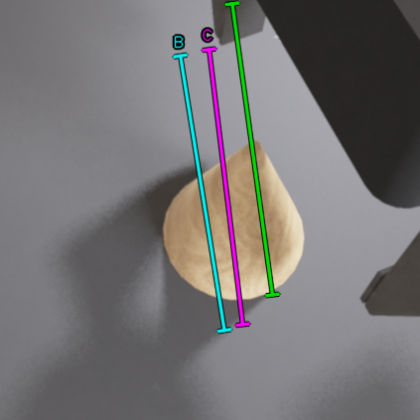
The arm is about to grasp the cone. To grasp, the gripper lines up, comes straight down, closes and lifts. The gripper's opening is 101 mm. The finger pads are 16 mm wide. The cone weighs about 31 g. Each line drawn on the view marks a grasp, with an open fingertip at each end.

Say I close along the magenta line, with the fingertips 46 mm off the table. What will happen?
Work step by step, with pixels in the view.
Open fingertips: (209, 49) and (242, 324)
Way in: clear.
The fingers overlap it by 22 mm from their tips.
Width at the pads: 17 mm
Once gripped, the pads press on it about 20° from head-on.
Weight: about 31 g
Center of mass: (238, 213), 4 mm horizontally from the middle of where it's gripped
The pads can hold that.
Answer: It's held firmly, and lifts cleanly.
